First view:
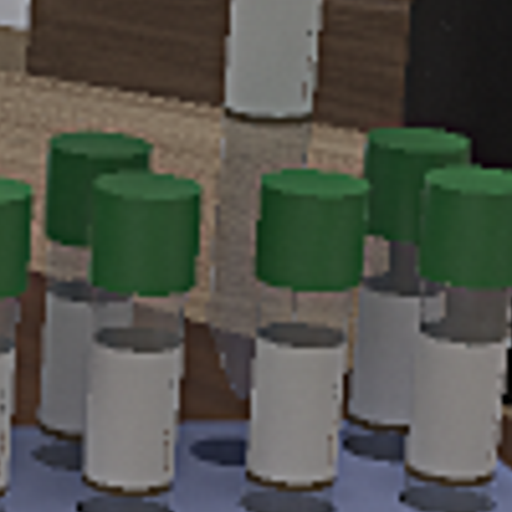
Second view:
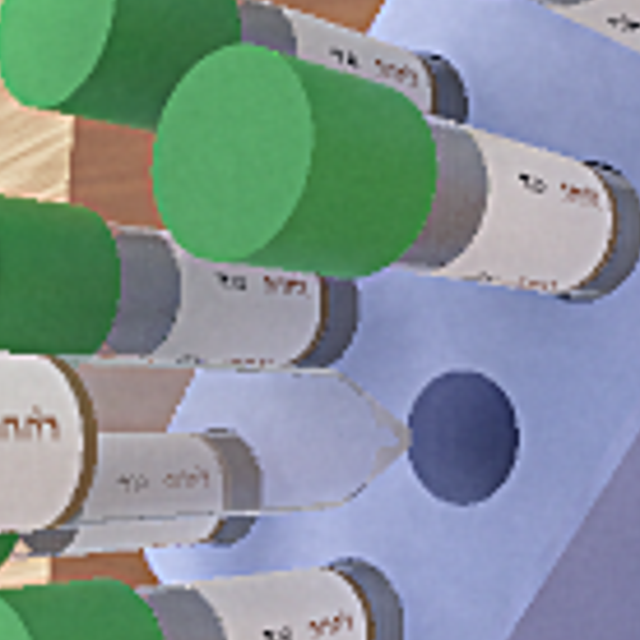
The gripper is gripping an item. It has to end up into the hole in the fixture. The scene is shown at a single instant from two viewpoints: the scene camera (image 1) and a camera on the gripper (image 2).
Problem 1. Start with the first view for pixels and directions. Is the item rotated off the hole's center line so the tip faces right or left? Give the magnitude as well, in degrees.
0 degrees
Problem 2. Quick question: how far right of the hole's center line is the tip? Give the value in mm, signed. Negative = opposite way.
0.7
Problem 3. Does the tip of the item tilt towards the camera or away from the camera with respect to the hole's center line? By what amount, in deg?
0 degrees
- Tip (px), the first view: (244, 394)
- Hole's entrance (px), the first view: (234, 452)
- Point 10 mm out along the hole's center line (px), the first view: (239, 390)
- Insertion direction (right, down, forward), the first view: [-0.03, 0.95, 0.32]
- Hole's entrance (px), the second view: (461, 437)
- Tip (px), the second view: (398, 438)
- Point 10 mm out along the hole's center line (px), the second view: (402, 438)
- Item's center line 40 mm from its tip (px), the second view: (79, 441)
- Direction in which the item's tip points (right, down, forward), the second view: [0.59, 0.00, 0.81]
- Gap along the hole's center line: 9.5 mm
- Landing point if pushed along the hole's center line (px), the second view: (454, 437)
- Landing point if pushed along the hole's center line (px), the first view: (239, 453)
